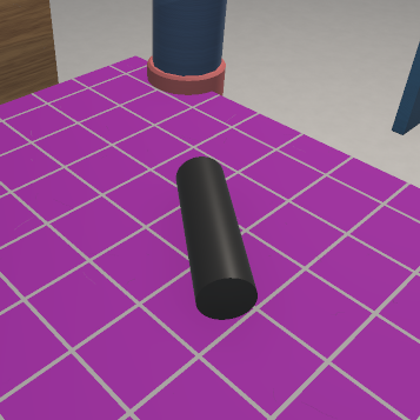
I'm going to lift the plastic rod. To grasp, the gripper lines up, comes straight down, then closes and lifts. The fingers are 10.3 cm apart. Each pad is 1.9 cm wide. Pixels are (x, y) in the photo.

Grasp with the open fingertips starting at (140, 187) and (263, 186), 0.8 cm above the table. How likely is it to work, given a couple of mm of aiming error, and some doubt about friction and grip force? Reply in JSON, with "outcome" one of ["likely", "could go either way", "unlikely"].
{"outcome": "likely"}
